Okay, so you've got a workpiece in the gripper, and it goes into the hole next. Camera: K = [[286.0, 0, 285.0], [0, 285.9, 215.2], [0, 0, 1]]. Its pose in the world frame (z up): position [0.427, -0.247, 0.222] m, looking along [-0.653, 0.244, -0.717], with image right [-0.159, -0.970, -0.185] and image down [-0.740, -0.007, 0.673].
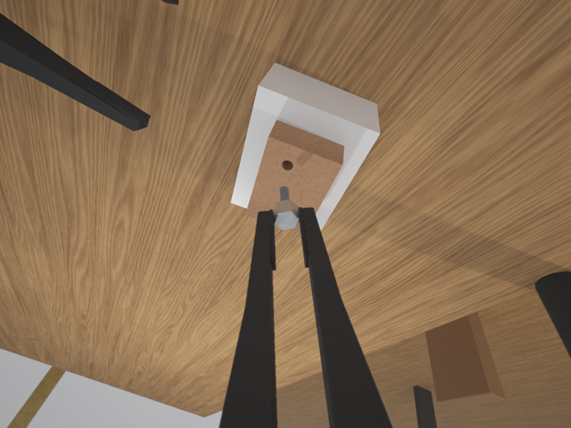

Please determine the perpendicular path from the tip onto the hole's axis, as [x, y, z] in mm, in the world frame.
[10.2, -1.5, 0.0]
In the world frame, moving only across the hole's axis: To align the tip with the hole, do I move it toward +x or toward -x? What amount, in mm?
10.2 mm +x
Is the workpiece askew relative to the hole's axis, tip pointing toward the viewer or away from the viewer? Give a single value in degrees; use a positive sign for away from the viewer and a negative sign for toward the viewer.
+4
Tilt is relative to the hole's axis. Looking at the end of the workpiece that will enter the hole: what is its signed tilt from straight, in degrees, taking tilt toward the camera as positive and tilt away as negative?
-4°
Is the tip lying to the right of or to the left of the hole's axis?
right
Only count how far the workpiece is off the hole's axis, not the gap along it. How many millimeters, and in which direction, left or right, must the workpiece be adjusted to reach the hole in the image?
2.7 mm, left
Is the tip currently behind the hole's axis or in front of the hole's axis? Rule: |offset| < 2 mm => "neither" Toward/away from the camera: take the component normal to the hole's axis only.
behind
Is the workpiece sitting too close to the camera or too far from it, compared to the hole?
Too far
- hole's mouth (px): [287, 165]
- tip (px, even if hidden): [284, 189]
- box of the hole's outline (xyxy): [281, 160, 293, 170]
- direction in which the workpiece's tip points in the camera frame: [-0.05, -0.67, 0.74]
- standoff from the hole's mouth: 11.5 mm
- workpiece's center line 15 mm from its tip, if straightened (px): [279, 204]
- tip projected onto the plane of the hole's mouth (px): [287, 178]
